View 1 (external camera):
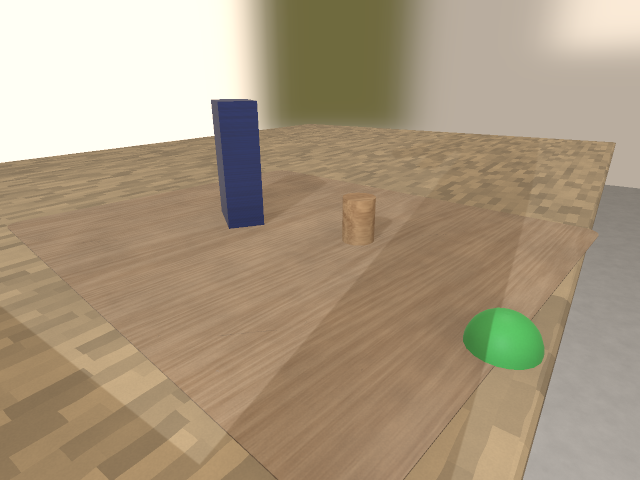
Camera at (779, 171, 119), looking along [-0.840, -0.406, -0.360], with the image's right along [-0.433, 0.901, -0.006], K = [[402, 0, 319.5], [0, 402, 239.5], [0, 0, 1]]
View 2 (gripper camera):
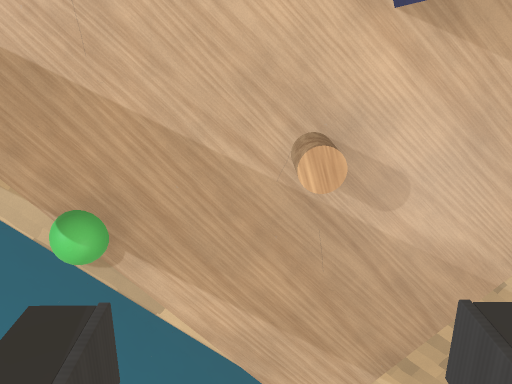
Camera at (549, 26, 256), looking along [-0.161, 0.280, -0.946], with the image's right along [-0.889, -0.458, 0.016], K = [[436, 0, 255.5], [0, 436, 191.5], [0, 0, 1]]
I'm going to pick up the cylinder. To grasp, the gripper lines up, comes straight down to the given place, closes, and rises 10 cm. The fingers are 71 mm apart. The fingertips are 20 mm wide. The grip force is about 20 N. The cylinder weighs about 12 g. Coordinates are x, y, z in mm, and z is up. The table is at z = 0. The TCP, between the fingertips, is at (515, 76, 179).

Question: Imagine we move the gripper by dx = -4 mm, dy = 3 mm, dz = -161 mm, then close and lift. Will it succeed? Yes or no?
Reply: No

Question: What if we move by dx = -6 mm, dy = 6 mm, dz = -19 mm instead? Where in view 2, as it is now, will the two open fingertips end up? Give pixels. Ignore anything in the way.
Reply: (150, 321) and (424, 319)
